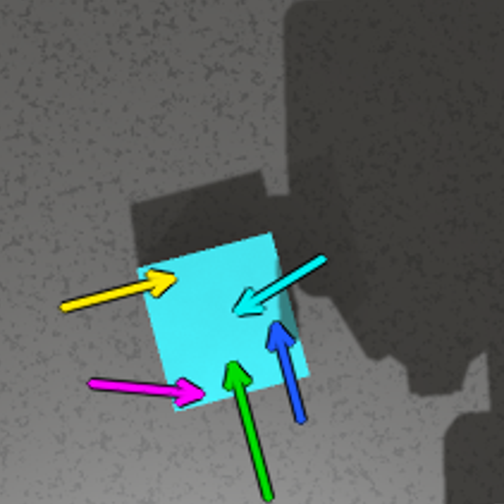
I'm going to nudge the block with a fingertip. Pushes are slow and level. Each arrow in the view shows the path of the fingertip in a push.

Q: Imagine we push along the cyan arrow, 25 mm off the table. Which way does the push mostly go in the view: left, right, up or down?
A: left

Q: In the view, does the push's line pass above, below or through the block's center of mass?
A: Through it

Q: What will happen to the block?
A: It slides along with almost no turn.
